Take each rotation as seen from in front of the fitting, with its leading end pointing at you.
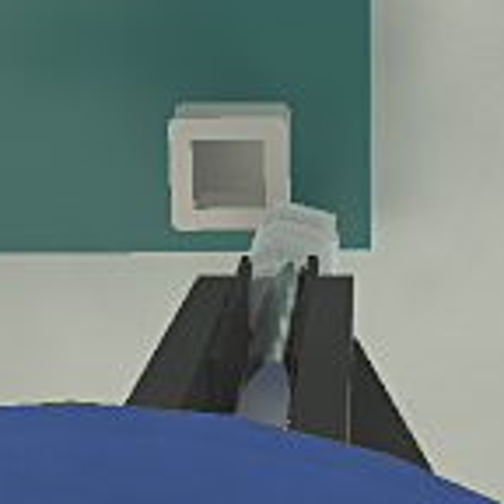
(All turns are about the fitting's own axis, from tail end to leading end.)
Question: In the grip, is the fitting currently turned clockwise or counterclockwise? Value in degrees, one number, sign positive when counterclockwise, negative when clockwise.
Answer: 16
